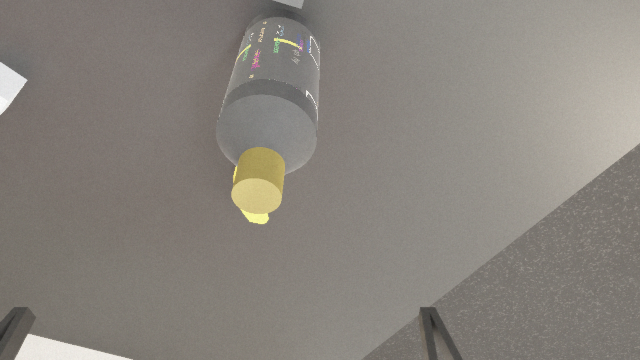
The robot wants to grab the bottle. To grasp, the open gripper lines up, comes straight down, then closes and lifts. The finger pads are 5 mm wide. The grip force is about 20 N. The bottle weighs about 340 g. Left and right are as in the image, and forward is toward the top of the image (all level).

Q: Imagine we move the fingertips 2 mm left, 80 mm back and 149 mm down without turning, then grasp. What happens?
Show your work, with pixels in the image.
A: Open fingertips: (202, 166) and (362, 165)
Their height above the table: 156 mm
Way in: clear.
The fingers overlap it by 25 mm from their tips.
Width at the pads: 29 mm
Once gripped, the pads press on it head-on.
Weight: about 340 g
Center of mass: (273, 94), 1 mm horizontally from the middle of where it's gripped
The pads can hold that.
Answer: It's held firmly, and lifts cleanly.

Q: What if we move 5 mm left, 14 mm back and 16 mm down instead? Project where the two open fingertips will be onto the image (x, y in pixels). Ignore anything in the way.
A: (61, 289) and (387, 289)

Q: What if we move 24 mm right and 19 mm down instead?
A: (152, 252) and (499, 250)
